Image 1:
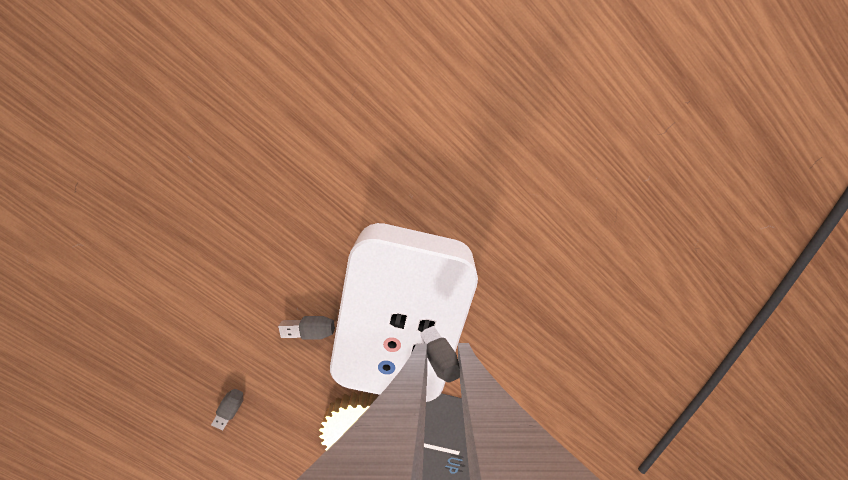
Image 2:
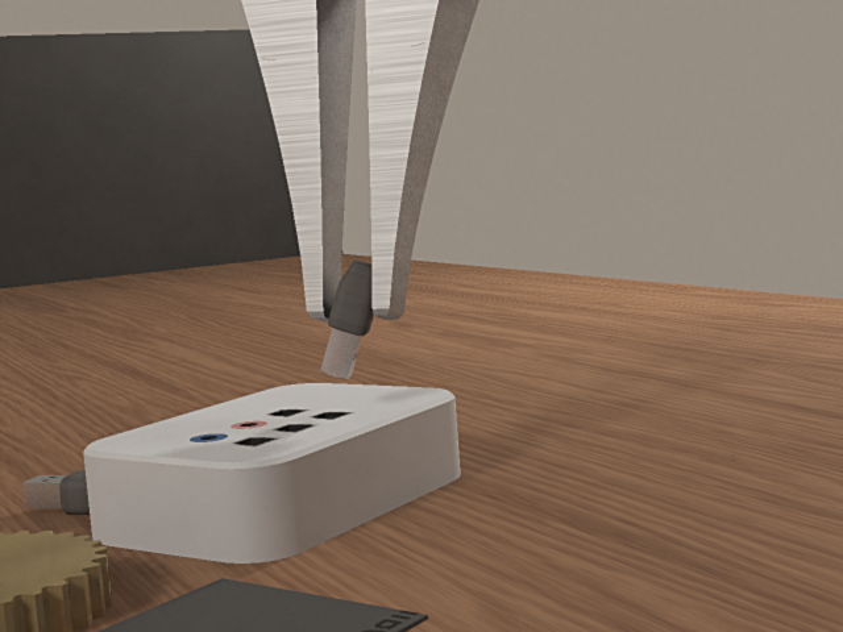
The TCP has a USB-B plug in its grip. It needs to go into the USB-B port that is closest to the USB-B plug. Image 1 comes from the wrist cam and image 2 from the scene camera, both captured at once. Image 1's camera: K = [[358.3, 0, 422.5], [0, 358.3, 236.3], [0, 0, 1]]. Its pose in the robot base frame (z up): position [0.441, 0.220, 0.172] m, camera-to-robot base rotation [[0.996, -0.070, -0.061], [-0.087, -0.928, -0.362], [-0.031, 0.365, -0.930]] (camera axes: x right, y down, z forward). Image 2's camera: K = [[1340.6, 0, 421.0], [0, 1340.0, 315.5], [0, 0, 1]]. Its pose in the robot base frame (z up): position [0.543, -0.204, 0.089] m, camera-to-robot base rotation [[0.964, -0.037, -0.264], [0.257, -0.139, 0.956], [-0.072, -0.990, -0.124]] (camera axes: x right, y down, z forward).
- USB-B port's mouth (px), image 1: (426, 326)
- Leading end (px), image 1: (428, 335)
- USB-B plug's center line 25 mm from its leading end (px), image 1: (448, 367)
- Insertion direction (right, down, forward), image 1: [0.03, -0.37, 0.93]
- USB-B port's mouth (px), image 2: (330, 415)
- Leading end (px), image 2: (335, 373)
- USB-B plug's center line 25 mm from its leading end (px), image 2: (361, 280)
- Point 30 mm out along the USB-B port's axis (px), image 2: (320, 299)
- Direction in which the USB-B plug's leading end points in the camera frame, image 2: [-0.27, 0.95, 0.15]
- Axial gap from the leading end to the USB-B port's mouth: 10.4 mm
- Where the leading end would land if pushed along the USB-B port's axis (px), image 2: (339, 413)
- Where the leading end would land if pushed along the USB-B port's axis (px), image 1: (428, 322)

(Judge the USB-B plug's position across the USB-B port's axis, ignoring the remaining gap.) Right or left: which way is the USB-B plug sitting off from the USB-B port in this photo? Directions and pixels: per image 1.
right

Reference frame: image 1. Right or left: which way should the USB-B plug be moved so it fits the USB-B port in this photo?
left

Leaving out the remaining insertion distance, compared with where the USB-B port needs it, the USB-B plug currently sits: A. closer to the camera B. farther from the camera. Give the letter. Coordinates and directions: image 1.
A

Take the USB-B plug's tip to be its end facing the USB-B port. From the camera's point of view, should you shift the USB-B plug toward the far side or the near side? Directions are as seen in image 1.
The far side

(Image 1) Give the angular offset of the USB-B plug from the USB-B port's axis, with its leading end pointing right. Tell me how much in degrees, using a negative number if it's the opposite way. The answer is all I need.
-19

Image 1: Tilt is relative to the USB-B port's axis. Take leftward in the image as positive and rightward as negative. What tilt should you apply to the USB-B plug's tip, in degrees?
-19°

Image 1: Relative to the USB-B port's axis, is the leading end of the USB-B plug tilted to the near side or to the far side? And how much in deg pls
Far side, 6°

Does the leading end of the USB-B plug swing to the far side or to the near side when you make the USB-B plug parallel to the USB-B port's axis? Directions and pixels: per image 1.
Near side

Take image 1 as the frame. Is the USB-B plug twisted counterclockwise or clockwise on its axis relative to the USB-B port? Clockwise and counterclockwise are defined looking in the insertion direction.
Counterclockwise

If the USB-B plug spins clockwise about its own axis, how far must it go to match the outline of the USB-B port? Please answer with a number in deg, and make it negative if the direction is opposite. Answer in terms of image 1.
27

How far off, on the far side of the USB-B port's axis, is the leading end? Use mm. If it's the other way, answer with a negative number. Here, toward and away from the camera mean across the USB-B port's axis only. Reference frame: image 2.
1.8

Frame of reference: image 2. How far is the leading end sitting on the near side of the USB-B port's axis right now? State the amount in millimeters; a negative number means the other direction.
-1.8

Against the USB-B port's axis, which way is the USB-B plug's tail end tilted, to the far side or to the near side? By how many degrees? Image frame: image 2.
Near side, 3°

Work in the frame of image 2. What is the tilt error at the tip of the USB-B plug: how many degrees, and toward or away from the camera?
3° away from the camera
